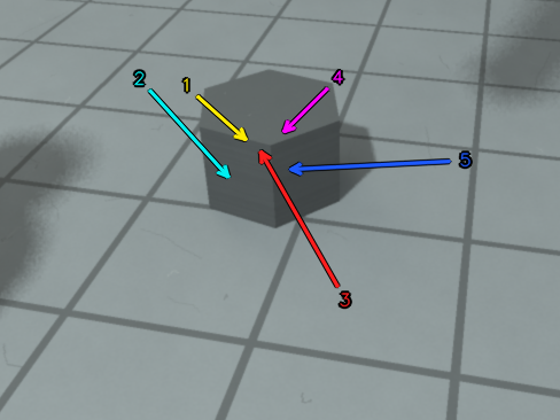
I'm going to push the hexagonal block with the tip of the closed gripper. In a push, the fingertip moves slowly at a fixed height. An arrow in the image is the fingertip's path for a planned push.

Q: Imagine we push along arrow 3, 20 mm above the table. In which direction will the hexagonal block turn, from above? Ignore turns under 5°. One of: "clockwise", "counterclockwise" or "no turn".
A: clockwise
